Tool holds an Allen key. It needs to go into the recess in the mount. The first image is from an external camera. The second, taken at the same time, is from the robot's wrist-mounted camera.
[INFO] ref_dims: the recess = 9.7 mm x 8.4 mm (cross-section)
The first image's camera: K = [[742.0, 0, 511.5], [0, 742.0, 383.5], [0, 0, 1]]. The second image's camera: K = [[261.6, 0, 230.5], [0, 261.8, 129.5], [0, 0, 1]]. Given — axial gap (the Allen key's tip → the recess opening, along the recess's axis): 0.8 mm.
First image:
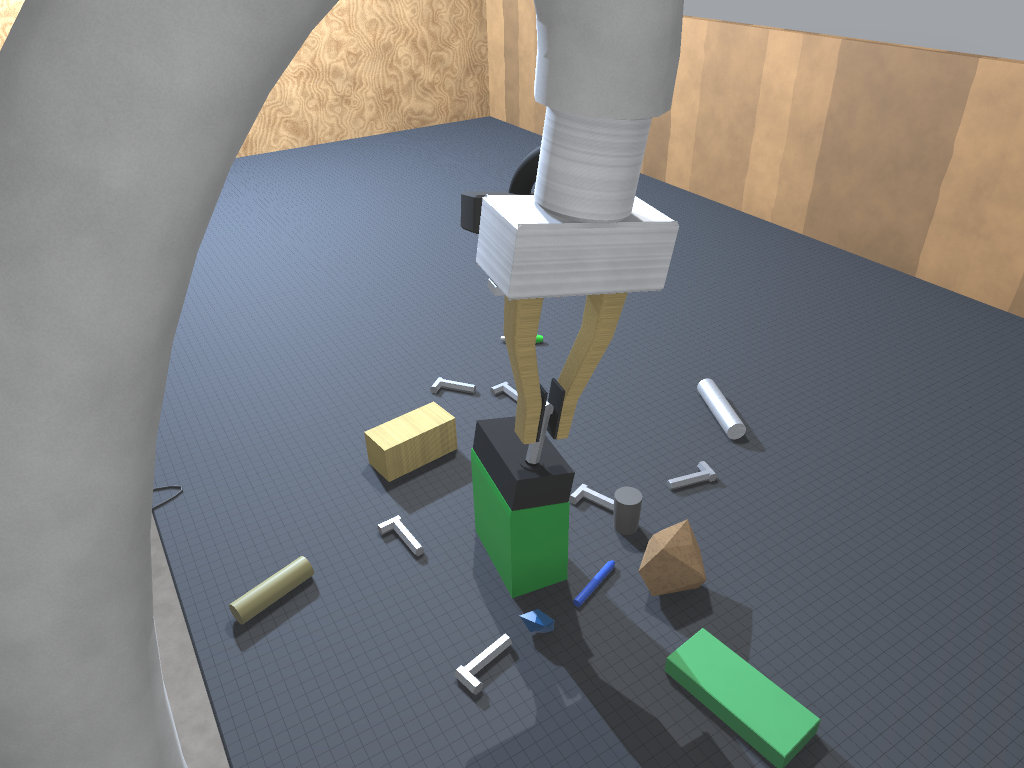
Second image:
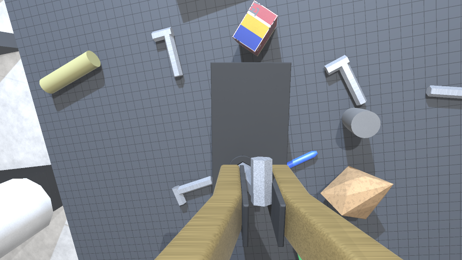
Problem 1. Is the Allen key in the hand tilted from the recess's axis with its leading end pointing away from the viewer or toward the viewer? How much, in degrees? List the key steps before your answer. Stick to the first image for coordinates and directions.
Leading end at (531, 461)
10 mm back along its center line: (535, 448)
If it were straight, that would be at (534, 449)
The difference has a component of 1.3 px away from the viewer
At about 0.81 px/mm, that's 1.3 / 0.81 = 1.6 mm
Its rear end leans asin(1.6 / 10) = 9° that way, so its leading end points toward the viewer
Final answer: toward, 9°

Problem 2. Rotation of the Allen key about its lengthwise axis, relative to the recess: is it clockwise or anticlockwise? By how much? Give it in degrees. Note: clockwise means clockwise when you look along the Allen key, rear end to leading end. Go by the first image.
0°

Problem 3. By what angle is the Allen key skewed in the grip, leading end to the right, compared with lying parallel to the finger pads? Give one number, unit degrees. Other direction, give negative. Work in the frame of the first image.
-9
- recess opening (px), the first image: (531, 462)
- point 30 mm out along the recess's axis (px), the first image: (538, 425)
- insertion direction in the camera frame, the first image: [-0.14, 0.87, 0.48]
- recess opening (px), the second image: (242, 169)
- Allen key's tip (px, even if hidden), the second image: (242, 169)
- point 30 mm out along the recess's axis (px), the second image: (247, 191)
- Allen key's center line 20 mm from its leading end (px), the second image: (250, 179)
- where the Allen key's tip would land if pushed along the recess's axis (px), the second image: (242, 169)
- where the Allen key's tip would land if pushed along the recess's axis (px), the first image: (531, 462)

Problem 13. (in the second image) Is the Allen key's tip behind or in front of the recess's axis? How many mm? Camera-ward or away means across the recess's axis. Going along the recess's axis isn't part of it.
0.0 mm
